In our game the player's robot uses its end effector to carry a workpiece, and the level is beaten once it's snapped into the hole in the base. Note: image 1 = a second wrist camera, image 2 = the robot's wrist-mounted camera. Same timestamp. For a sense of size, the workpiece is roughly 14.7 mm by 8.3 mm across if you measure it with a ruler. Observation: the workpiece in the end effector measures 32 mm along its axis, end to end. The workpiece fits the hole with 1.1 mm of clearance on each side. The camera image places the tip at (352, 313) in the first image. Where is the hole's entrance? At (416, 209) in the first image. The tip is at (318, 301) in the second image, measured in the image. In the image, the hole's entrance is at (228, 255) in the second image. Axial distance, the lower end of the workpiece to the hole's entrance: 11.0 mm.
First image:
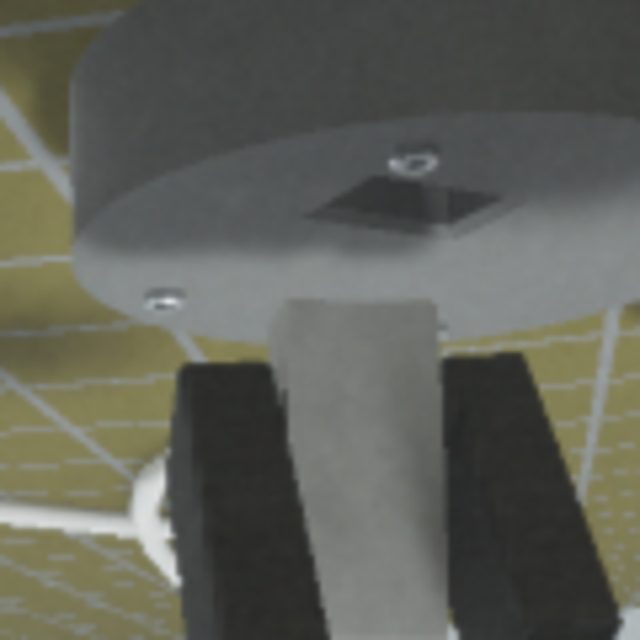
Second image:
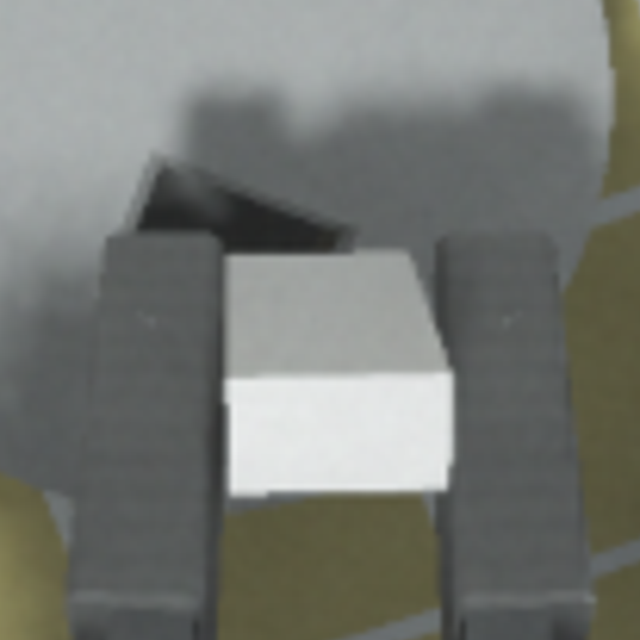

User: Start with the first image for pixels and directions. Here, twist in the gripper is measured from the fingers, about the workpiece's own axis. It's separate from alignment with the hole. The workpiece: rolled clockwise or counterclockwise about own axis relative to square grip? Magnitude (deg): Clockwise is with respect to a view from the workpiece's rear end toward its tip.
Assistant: 0°
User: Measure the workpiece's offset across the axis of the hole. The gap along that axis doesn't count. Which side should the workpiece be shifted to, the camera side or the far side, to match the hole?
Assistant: The far side, 3 mm.
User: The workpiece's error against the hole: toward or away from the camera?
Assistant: Toward
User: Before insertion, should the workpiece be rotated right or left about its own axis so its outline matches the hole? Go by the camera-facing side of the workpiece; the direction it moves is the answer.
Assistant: right
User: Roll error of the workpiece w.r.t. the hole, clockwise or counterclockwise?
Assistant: counterclockwise
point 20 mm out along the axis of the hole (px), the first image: (431, 406)
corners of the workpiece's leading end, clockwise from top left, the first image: (285, 298), (437, 302), (414, 327), (269, 324)
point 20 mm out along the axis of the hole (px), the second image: (220, 318)
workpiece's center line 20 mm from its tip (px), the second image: (330, 378)
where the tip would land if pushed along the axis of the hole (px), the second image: (316, 267)
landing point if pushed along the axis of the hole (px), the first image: (344, 205)
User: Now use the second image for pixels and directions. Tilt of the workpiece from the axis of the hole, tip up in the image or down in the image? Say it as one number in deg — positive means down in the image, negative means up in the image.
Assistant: -1
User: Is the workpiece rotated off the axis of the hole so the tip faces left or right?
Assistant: left
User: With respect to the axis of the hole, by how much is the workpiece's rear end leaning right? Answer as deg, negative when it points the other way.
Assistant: +2
